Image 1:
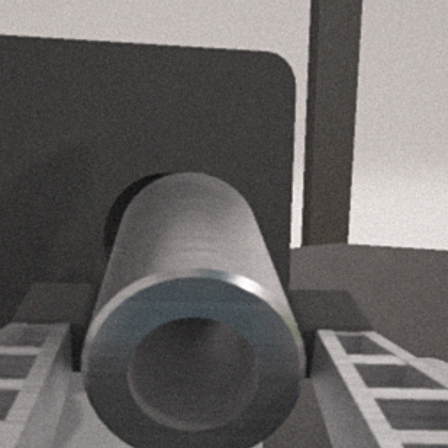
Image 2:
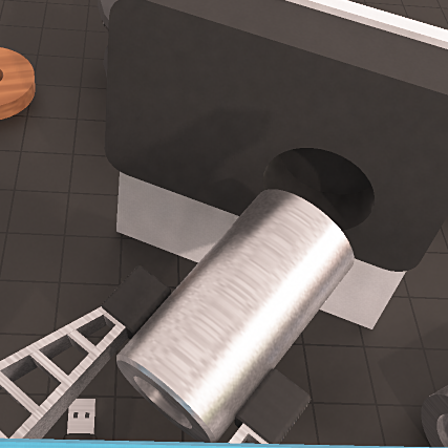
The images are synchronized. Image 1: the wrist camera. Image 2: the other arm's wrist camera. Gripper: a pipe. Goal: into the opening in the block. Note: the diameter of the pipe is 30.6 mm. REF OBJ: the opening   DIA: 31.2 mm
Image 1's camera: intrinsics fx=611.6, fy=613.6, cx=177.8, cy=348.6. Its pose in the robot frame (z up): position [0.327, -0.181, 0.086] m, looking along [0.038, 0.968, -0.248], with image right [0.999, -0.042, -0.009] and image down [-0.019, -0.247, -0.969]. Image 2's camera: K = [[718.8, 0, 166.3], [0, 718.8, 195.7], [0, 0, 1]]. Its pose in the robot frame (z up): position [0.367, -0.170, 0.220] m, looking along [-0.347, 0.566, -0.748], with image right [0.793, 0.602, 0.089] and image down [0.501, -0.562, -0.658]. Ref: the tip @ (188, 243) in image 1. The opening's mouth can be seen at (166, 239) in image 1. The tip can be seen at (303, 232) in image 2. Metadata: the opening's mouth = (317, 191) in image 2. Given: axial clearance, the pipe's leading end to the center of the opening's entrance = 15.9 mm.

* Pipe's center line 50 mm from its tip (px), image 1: (192, 350)
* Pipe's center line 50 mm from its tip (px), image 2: (182, 377)
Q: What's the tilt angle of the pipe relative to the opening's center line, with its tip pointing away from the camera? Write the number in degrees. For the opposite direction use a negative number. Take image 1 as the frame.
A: 14
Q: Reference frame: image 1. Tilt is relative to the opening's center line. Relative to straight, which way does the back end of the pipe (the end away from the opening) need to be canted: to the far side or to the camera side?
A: Far side
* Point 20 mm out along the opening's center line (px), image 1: (193, 246)
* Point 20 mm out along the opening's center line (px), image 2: (298, 243)
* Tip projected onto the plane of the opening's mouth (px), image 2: (318, 191)
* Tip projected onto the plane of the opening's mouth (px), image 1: (167, 238)
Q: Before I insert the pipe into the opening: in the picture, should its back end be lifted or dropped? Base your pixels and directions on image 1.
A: Lifted
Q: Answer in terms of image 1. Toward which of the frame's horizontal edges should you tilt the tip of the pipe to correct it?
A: Toward the bottom edge
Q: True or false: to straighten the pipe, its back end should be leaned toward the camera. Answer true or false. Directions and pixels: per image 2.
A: true
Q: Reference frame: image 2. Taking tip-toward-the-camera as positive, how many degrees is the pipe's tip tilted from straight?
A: 14 degrees
